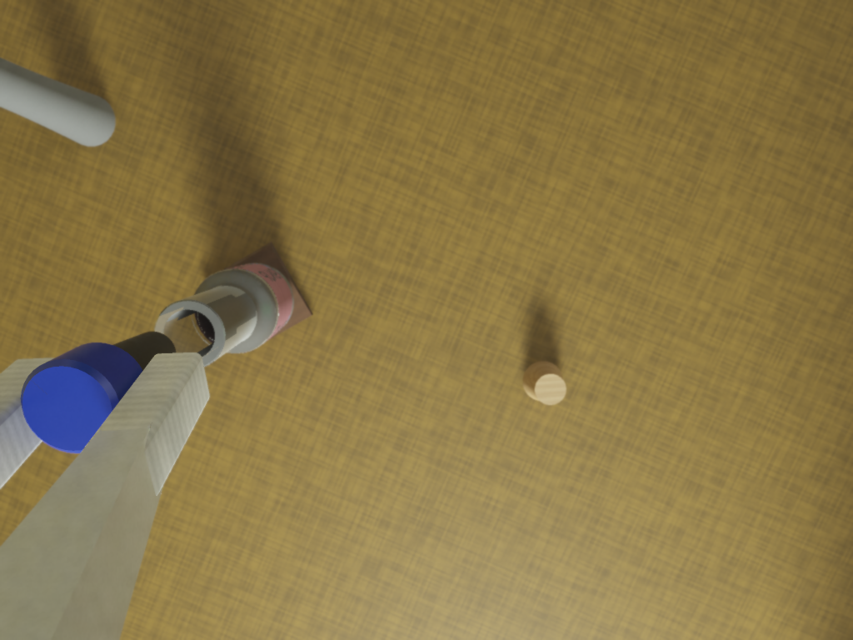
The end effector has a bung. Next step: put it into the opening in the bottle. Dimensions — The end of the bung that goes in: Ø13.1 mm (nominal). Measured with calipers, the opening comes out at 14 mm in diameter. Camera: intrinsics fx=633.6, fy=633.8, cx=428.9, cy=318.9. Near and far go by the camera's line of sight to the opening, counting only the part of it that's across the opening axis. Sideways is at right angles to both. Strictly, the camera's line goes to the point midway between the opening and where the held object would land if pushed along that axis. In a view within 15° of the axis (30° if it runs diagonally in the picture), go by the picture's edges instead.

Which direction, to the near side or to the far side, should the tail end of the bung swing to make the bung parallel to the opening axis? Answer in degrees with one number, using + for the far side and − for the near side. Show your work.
Leading end at (154, 352)
30 mm back along its center line: (85, 397)
If it were straight, that would be at (90, 385)
The difference has a component of 11.4 px to the far side
At about 5.12 px/mm, that's 11.4 / 5.12 = 2.2 mm
Its tail end leans asin(2.2 / 30) = 4° that way, so its leading end points to the near side
=> -4

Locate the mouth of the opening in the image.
(189, 334)

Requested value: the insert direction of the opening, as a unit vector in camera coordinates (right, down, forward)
[-0.03, -0.16, 0.99]

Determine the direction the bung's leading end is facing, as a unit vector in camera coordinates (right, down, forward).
[0.02, -0.24, 0.97]

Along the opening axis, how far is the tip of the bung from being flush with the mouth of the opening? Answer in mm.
23.6 mm

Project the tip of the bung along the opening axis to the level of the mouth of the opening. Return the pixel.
(189, 334)

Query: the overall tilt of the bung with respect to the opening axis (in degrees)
5
